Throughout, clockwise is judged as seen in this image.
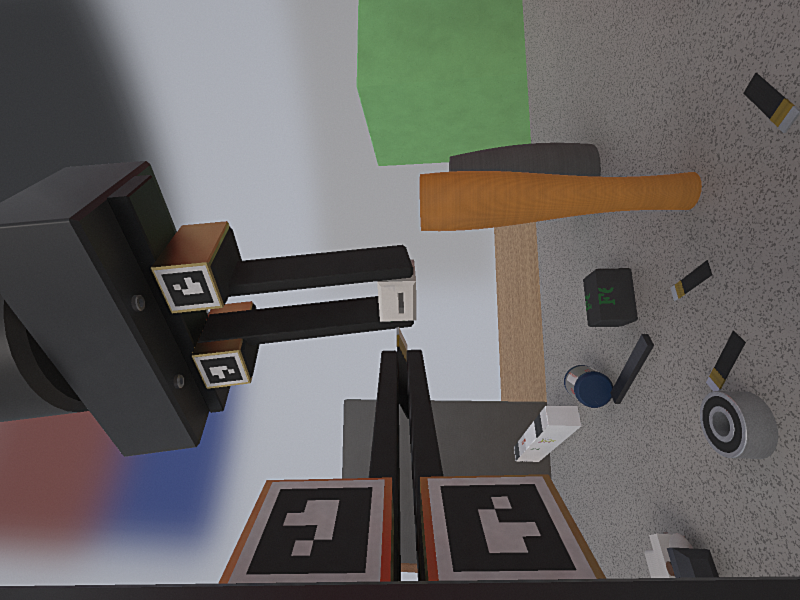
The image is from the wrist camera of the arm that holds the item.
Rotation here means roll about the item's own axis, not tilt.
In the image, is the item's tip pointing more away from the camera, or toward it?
away
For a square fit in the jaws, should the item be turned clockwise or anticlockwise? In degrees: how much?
19° clockwise
